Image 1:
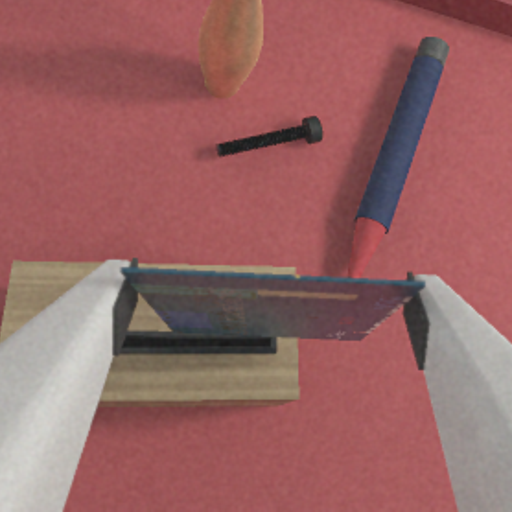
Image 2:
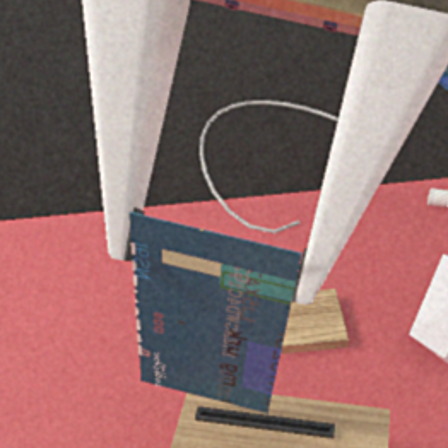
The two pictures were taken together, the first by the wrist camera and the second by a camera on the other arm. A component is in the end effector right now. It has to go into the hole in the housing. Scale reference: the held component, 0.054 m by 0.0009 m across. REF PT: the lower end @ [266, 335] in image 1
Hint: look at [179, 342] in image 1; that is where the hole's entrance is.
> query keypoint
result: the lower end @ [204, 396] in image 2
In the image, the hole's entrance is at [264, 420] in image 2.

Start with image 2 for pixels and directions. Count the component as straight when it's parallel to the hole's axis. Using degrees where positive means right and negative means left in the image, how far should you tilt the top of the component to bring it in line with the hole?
-7.5°
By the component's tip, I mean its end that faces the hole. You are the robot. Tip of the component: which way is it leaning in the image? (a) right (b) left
b
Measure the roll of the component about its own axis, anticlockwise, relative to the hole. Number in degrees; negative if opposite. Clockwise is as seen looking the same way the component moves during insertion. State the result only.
-3.1
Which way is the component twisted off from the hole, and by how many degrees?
Clockwise, 3.1°
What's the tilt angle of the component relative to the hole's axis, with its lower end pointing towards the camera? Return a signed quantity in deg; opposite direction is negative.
-1.0
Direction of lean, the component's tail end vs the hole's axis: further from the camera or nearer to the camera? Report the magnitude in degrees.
1.0 degrees nearer
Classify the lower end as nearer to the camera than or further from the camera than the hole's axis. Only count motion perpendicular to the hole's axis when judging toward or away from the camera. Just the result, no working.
further
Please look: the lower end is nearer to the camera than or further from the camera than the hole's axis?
further
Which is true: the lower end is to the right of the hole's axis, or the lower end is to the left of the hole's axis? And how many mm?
23.9 mm left
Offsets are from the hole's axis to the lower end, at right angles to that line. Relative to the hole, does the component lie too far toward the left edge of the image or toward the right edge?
It lies too far toward the left edge.
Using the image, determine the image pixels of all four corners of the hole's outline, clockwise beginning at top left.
[201, 410], [329, 426], [329, 431], [200, 414]
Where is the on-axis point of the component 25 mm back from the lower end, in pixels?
[206, 358]
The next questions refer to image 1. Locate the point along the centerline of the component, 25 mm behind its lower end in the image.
[268, 323]
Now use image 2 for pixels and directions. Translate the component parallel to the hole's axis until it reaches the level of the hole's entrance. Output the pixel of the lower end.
[207, 413]
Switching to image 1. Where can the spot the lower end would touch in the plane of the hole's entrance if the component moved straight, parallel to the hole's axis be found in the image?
[261, 340]
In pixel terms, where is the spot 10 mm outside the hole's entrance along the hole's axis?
[180, 337]
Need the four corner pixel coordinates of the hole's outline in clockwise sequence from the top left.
[85, 337], [270, 338], [270, 346], [84, 345]
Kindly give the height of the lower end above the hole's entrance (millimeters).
12.4
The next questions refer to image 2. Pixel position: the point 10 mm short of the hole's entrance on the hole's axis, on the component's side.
[264, 406]
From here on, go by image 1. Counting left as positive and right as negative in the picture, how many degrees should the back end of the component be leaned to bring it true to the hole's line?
-7.5°
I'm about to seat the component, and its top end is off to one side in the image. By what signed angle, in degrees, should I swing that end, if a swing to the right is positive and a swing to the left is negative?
7.5°
